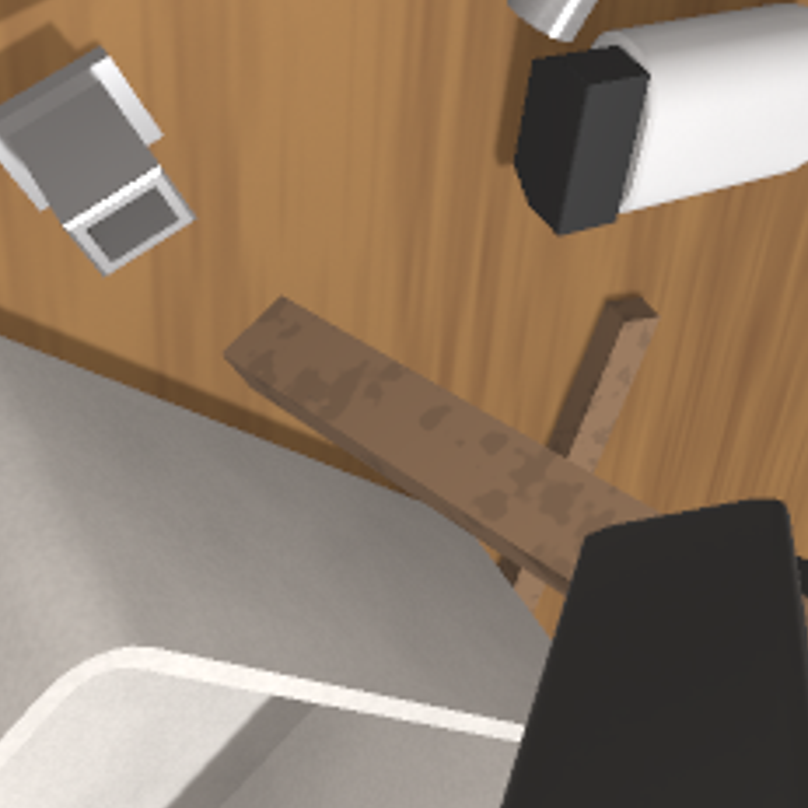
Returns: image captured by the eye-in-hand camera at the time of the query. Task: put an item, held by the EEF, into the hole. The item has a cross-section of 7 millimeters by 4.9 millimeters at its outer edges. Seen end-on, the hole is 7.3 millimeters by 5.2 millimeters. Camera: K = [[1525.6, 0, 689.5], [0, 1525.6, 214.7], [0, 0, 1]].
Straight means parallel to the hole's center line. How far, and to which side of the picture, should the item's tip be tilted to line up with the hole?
14° to the right

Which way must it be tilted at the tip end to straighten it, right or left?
right

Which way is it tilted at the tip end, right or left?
left

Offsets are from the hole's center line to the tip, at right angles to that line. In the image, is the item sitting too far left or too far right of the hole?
Right

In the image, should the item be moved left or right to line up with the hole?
Left

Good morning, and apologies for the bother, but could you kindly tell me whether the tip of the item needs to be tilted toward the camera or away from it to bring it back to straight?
Toward

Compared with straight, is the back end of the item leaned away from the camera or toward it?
Toward the camera

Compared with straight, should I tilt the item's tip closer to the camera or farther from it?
Closer to the camera.
